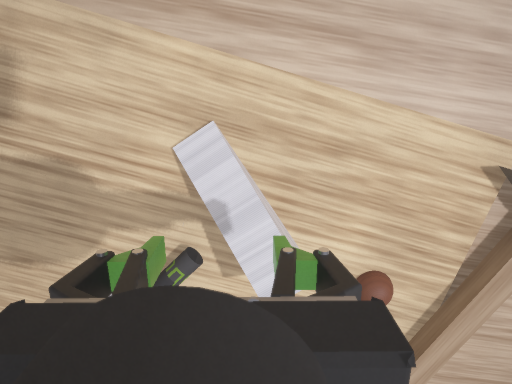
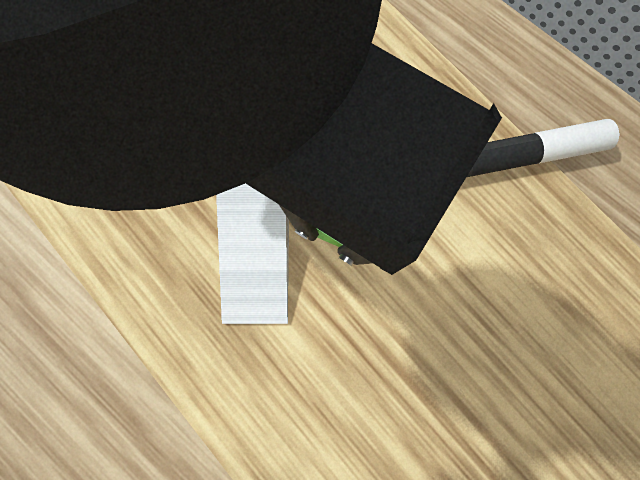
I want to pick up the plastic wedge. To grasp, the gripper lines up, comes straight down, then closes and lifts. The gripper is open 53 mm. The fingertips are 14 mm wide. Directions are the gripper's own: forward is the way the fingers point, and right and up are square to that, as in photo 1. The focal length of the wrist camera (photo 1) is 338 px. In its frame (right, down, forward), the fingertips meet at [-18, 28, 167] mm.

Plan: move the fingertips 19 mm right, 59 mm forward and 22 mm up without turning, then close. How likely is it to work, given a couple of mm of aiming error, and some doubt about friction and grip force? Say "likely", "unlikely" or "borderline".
unlikely

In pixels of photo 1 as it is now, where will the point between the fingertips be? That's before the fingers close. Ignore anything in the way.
[256, 176]

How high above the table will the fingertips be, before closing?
17 mm

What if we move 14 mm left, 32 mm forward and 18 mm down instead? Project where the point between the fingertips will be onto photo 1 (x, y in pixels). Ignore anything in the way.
[202, 251]
